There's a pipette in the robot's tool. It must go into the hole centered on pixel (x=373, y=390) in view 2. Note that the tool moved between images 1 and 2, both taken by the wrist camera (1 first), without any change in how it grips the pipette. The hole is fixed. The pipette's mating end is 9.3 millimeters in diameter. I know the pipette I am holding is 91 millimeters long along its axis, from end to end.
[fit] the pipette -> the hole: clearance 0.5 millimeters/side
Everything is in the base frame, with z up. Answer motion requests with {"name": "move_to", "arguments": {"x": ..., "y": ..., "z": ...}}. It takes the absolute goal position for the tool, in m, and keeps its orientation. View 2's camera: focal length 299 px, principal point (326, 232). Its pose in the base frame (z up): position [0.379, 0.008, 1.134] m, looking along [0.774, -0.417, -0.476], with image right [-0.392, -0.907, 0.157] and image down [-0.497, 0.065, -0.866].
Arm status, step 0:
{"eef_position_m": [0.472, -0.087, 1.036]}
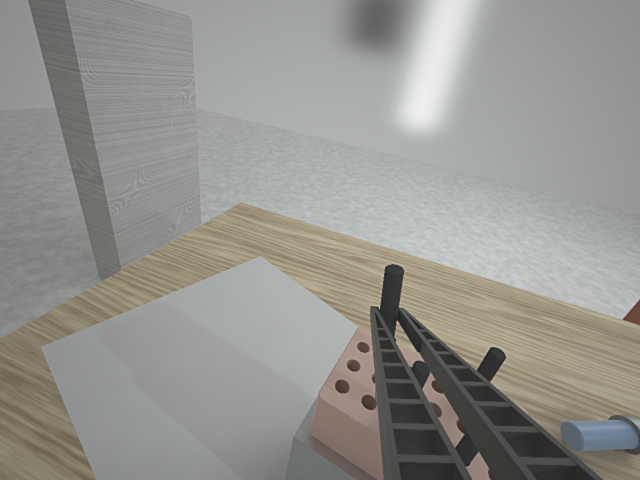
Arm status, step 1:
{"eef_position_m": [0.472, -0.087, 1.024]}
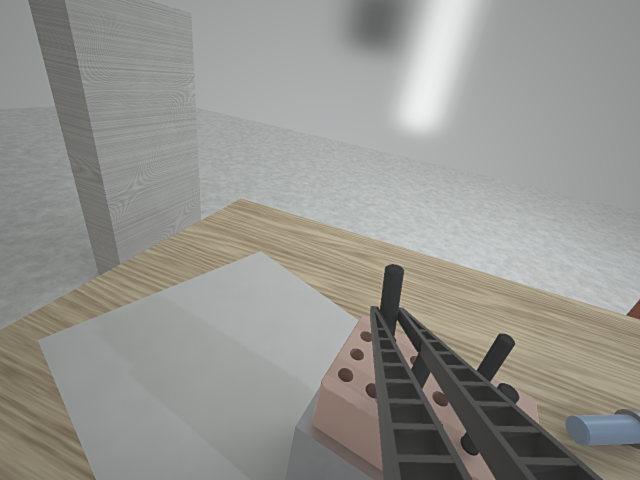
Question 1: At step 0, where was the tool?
[0.472, -0.087, 1.036]
